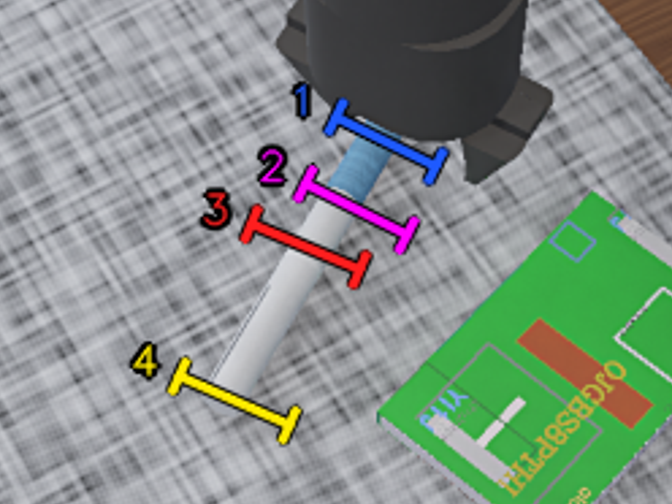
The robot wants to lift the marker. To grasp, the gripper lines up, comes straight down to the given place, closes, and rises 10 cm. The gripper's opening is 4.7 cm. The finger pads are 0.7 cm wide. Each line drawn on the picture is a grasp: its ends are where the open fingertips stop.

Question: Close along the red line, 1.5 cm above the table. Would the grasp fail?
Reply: Yes.
